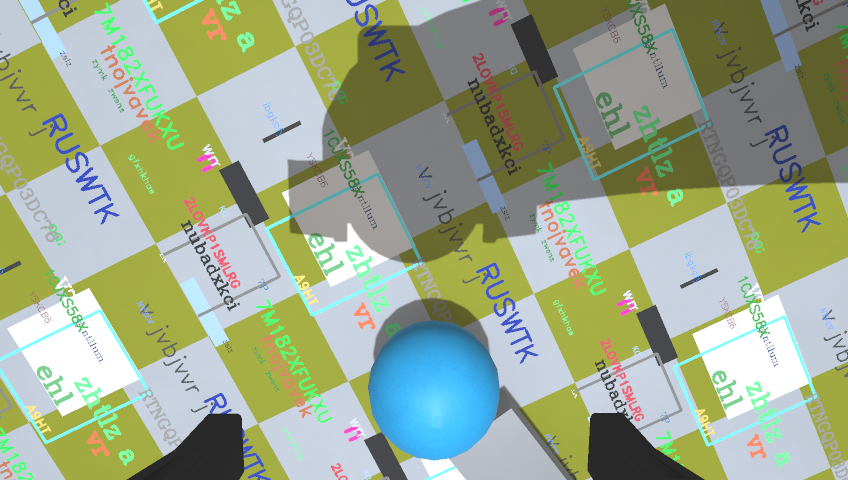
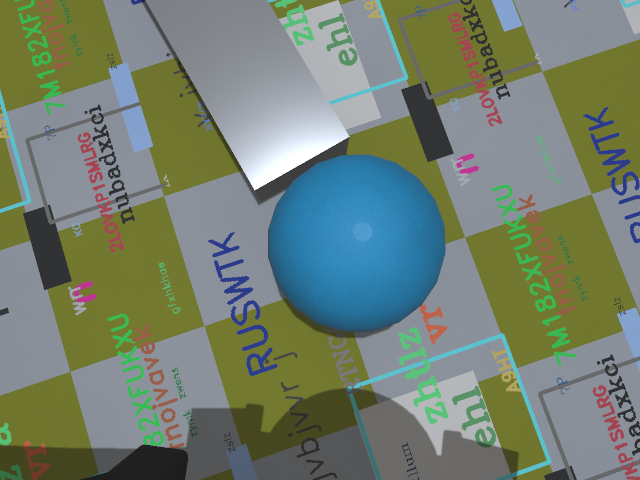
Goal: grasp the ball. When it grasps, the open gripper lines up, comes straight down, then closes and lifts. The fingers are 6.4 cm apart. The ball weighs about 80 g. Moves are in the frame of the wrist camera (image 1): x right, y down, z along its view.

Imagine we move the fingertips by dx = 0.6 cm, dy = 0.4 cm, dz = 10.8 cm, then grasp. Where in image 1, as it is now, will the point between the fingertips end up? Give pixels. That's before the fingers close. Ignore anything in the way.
(434, 335)

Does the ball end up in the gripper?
No.
